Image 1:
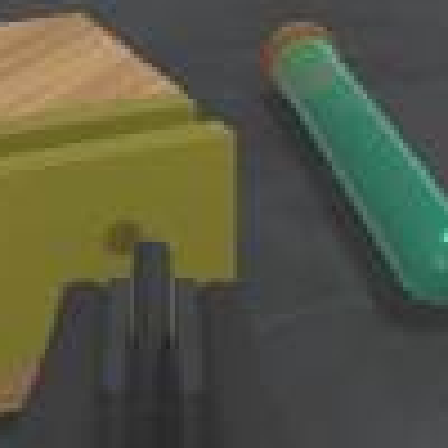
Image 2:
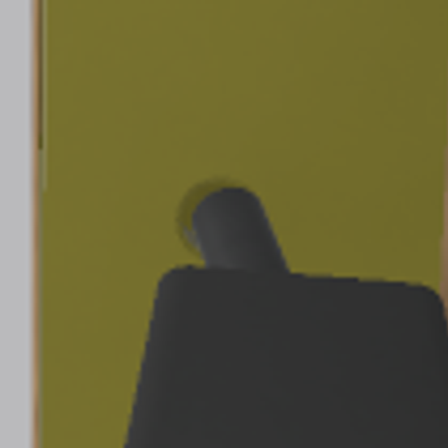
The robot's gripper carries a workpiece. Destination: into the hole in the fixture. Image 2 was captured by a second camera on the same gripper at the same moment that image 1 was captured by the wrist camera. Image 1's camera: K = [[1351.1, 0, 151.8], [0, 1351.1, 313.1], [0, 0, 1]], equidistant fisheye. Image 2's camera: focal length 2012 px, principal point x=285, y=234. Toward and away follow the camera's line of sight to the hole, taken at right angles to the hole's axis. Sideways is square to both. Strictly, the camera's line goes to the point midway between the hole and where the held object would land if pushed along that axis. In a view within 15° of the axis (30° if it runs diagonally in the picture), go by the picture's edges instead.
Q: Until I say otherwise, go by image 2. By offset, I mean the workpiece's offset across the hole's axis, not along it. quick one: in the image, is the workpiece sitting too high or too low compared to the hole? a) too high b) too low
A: a

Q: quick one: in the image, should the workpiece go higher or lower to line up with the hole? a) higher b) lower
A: b

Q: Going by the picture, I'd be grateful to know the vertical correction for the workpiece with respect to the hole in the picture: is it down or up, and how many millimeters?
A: Down, 1.7 mm

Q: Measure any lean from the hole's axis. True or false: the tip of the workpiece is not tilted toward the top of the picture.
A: False

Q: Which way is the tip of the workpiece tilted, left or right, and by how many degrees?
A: Left, 7 degrees

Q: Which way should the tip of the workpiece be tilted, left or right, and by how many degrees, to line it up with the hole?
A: Right, 7 degrees

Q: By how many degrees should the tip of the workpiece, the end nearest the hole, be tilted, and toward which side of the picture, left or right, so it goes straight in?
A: 7° to the right
